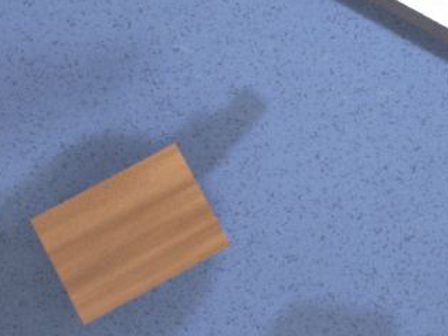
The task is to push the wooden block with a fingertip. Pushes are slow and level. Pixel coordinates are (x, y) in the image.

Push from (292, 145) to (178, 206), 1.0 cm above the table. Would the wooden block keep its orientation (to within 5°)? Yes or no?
Yes

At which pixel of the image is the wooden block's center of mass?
(132, 230)

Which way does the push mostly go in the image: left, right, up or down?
left
